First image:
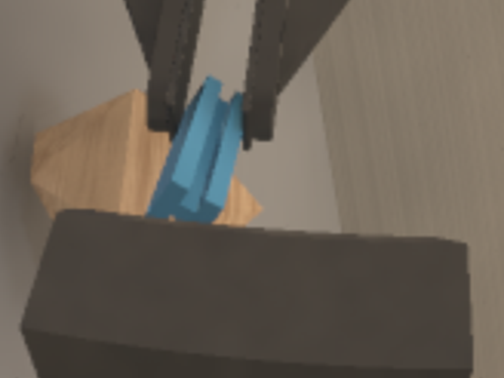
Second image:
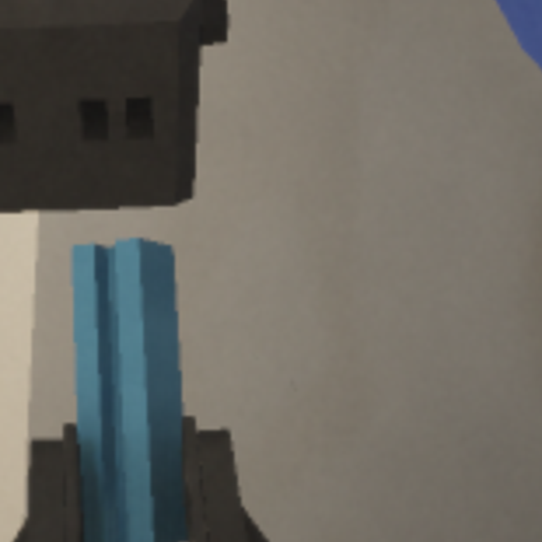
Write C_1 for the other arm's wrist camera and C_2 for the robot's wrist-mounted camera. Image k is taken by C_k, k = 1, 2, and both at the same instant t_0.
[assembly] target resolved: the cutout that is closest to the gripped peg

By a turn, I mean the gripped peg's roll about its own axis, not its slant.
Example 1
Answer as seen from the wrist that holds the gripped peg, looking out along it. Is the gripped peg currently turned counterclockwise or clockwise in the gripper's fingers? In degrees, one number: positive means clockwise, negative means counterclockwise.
-29
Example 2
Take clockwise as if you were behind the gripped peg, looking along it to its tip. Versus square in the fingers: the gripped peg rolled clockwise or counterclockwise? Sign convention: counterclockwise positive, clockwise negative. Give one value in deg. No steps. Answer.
29
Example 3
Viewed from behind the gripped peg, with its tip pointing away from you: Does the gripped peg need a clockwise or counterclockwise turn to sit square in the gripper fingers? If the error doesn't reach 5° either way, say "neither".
clockwise
